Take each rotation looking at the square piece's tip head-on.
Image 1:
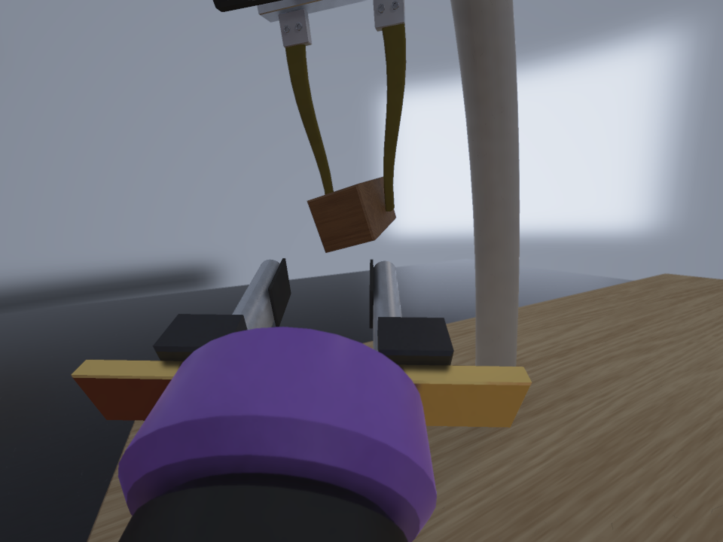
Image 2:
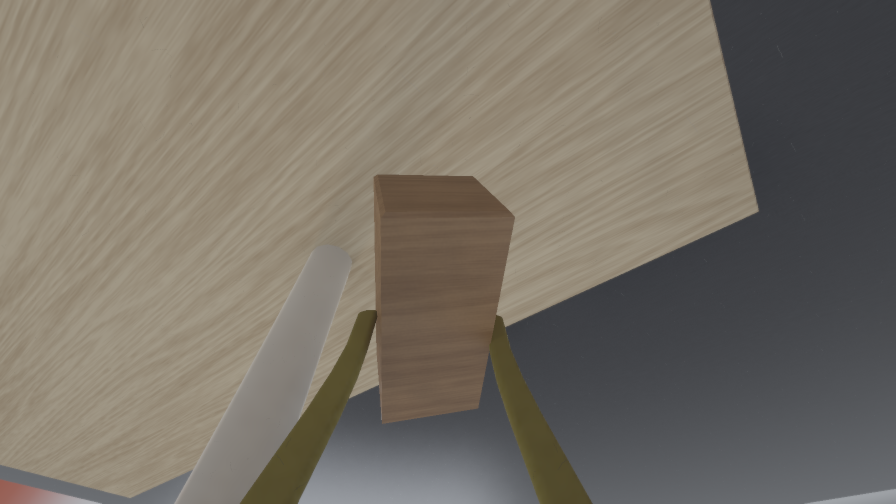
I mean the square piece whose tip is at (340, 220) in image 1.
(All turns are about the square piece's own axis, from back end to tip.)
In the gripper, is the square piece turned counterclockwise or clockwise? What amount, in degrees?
counterclockwise, 13 degrees

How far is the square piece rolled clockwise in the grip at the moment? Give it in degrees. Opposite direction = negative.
-13
